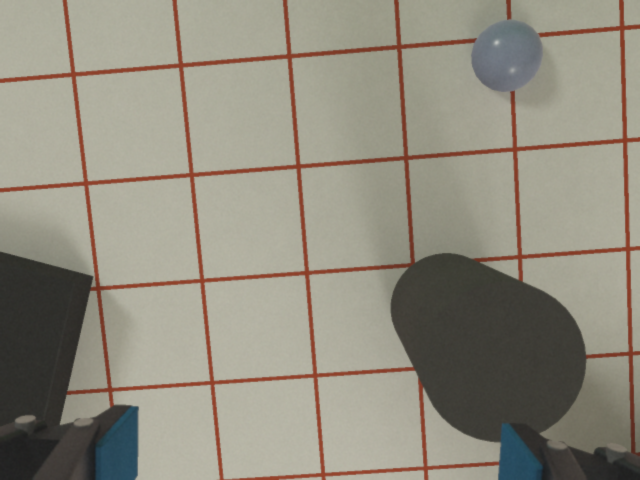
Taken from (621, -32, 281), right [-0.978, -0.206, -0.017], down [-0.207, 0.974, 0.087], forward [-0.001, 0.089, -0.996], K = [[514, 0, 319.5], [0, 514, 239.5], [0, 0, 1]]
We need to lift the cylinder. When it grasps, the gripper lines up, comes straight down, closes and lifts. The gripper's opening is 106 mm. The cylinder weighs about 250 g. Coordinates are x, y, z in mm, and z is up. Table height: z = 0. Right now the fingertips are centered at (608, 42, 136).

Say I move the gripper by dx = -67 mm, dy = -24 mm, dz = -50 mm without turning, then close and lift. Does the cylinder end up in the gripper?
Yes.

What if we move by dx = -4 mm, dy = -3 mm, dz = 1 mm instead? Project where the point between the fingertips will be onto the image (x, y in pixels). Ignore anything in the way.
(332, 442)

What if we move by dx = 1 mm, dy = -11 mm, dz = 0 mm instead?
(323, 411)

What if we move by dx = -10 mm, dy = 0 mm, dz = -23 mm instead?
(347, 421)

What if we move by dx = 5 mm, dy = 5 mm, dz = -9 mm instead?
(299, 447)

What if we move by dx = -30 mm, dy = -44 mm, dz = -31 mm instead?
(431, 304)
